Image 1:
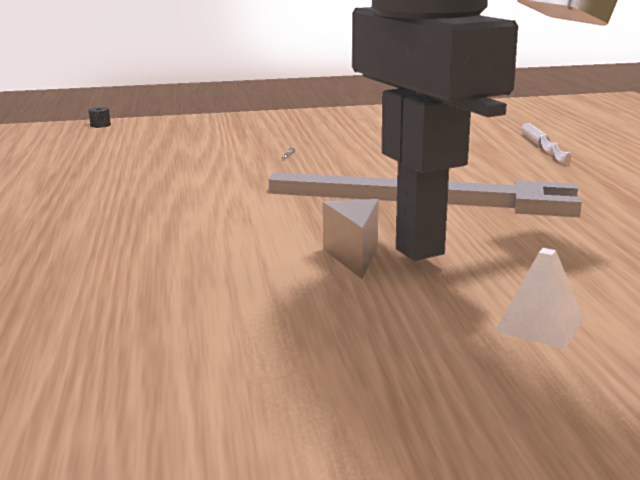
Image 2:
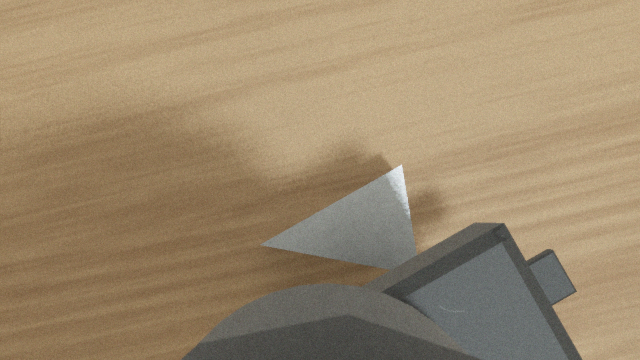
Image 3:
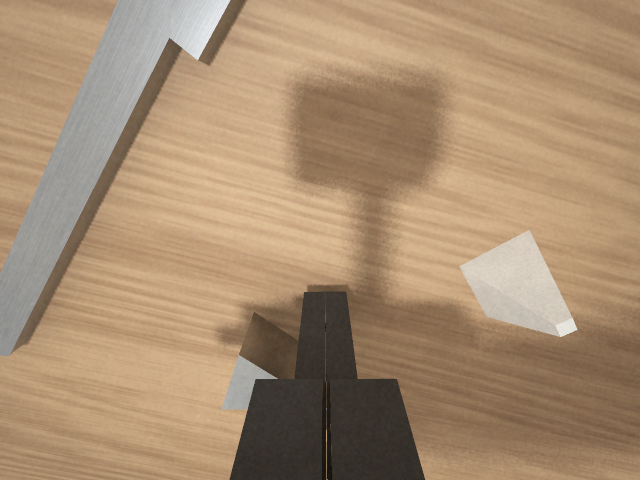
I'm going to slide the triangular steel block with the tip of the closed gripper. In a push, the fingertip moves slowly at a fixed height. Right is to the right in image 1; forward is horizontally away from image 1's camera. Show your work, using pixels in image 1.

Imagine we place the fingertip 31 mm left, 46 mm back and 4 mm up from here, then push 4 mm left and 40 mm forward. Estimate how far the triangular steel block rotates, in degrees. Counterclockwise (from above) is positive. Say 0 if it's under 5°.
Center of mass: (354, 233)
Path: (371, 279) to (359, 249)
The line of the push goes through the center of mass.
That leaves almost no lever to turn it.
Answer: 0
